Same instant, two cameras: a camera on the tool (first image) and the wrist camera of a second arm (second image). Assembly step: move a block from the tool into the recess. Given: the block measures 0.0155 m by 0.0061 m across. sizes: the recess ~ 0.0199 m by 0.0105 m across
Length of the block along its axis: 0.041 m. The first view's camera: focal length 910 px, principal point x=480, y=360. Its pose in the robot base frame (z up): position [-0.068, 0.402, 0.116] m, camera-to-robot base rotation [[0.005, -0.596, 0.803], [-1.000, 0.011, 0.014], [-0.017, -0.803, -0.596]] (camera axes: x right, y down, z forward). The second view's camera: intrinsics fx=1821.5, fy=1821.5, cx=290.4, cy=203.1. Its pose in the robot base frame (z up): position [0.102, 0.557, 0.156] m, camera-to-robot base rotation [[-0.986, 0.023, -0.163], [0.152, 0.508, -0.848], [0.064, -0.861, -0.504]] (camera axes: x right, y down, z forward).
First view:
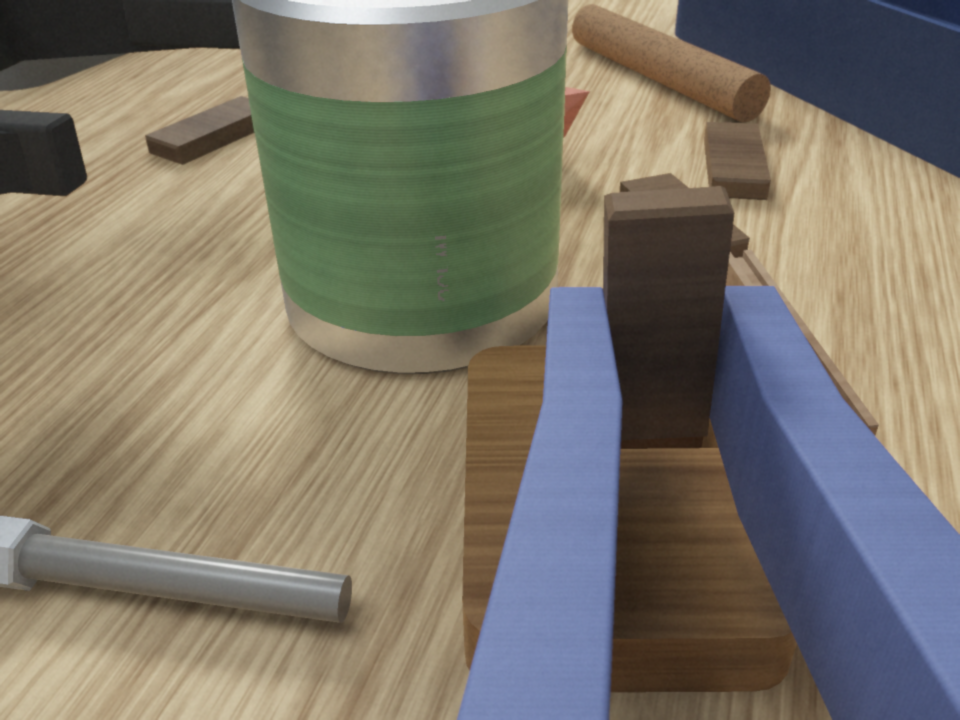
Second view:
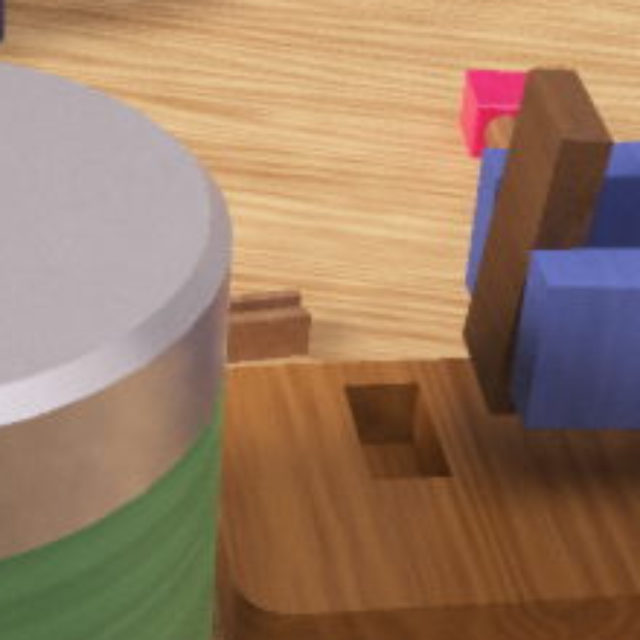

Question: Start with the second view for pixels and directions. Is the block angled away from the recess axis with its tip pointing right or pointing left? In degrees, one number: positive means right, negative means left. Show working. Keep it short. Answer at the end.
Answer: Tip at x=496, y=378
30 mm back along its center line: x=549, y=180
If it were straight, that would be at x=527, y=171
The difference has a component of 22.9 px right
At about 8.57 px/mm, that's 22.9 / 8.57 = 2.7 mm
Its top leans asin(2.7 / 30) = 5° that way, so its tip points left
So: -5
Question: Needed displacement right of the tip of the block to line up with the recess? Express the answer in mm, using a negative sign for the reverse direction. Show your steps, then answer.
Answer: Tip at x=496, y=378, recess at x=396, y=429
Gap along the axis ≈ 9.9 mm
Pushed straight in, it lands at x=487, y=440
Its miss has a component of 92.1 px right
Scale that way ≈ 7.78 px/mm
Offset = 92.1 / 7.78 = 11.8 mm
So: -11.8
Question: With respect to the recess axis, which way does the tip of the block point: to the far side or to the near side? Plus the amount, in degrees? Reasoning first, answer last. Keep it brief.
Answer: Tip at x=496, y=378
30 mm back along its center line: x=549, y=180
If it were straight, that would be at x=527, y=171
The difference has a component of 4.3 px to the near side
At about 4.08 px/mm, that's 4.3 / 4.08 = 1.1 mm
Its top leans asin(1.1 / 30) = 2° that way, so its tip points to the far side
So: 2° to the far side
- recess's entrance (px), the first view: x=656, y=428
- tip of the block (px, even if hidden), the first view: x=653, y=428
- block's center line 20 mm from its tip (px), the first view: x=659, y=328
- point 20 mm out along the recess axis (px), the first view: x=668, y=332
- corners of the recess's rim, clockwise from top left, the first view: x=595, y=409, x=708, y=408, x=720, y=448, x=601, y=449
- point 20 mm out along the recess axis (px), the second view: x=411, y=300
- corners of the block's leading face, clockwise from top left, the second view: x=468, y=343, x=501, y=344, x=527, y=414, x=492, y=414
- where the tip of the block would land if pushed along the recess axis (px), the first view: x=647, y=474
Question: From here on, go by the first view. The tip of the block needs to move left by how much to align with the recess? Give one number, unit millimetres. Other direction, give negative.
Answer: -0.5
